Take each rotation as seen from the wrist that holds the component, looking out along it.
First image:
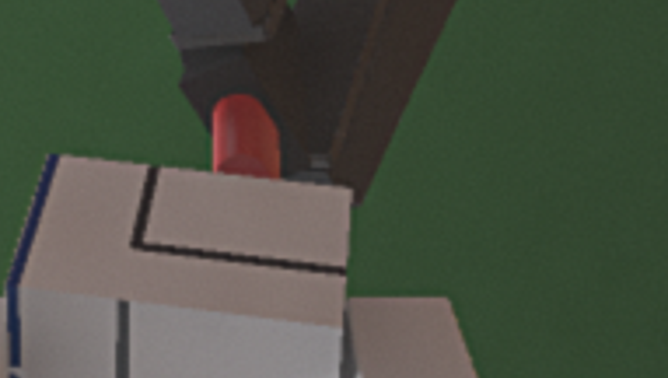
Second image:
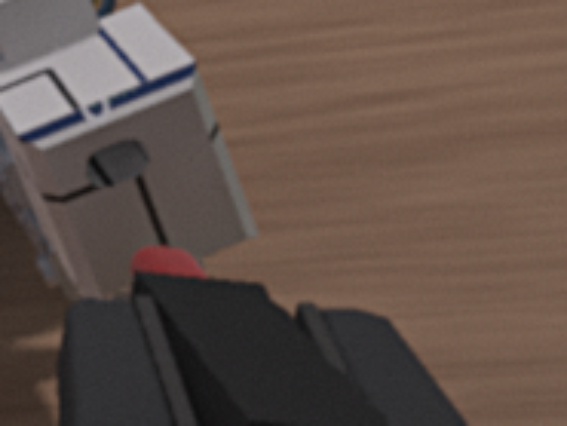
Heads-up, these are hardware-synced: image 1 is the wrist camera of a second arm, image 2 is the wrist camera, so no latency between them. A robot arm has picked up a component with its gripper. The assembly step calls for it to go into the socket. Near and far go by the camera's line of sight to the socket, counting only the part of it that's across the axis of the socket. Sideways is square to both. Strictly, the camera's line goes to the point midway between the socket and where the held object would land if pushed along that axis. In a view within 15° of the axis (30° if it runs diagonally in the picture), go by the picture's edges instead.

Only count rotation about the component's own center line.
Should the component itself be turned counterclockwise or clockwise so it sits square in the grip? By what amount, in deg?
counterclockwise, 5.7°
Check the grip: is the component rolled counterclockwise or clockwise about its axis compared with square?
clockwise
